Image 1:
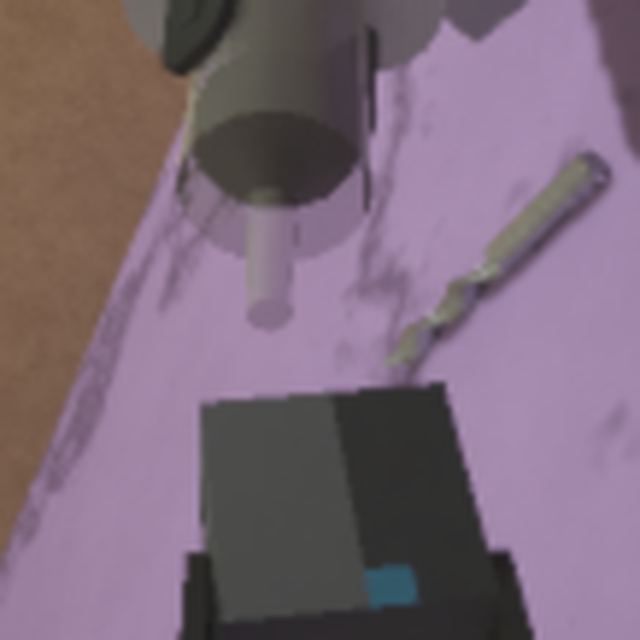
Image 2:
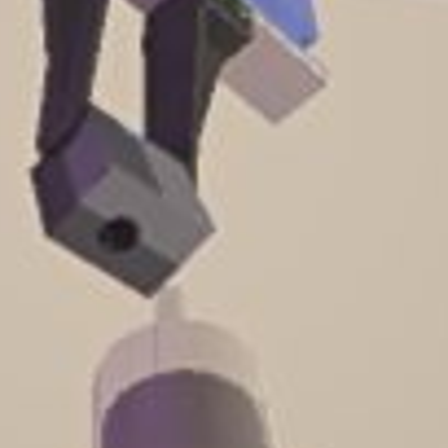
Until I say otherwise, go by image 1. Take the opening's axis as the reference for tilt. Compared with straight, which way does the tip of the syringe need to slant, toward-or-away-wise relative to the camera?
Away from the camera
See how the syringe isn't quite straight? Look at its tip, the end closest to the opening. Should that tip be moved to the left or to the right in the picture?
Right
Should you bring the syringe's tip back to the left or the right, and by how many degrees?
The right, 8°
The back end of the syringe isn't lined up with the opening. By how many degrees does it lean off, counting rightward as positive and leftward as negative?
+8°
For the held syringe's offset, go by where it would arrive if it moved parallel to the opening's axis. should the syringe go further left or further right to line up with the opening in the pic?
further right
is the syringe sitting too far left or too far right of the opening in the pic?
too far left
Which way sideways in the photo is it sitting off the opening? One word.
left
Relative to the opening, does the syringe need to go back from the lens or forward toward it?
Back from the lens, 2.7 mm.
